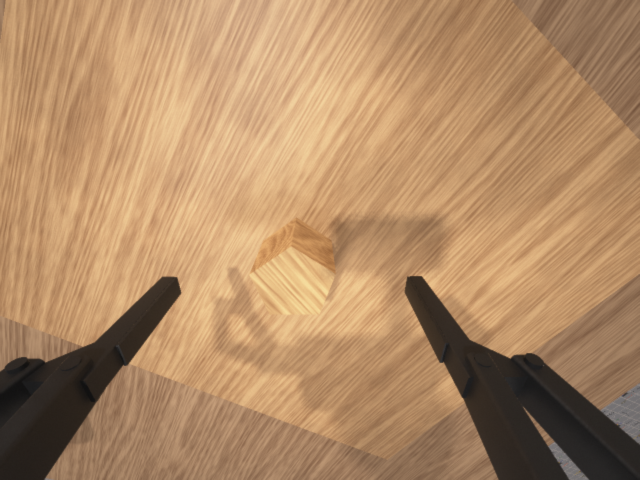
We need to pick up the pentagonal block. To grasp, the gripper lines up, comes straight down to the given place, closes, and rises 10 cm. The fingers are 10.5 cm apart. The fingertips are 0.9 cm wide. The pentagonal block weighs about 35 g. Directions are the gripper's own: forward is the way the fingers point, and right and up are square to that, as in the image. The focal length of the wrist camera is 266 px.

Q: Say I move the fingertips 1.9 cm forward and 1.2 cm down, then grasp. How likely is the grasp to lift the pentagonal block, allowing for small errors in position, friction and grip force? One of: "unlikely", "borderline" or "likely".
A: borderline

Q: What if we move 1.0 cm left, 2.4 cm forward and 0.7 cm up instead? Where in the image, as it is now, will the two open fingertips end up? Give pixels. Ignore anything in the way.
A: (178, 248) and (375, 248)
